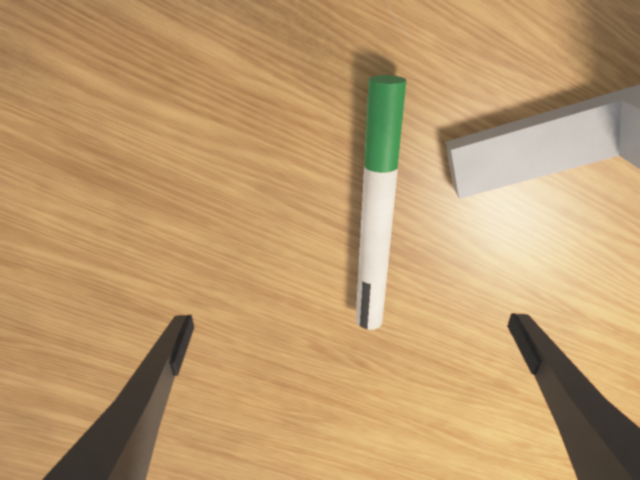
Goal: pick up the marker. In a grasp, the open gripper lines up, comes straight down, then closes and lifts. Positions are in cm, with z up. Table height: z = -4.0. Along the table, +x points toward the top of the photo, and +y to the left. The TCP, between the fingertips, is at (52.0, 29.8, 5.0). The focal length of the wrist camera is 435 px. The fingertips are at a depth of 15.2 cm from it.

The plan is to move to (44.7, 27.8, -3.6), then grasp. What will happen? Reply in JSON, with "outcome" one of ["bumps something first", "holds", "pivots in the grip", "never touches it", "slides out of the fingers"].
{"outcome": "holds"}

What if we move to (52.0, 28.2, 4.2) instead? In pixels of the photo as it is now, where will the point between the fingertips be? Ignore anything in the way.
(393, 304)

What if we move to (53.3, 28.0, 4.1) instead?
(400, 273)

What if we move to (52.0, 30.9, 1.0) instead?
(319, 254)
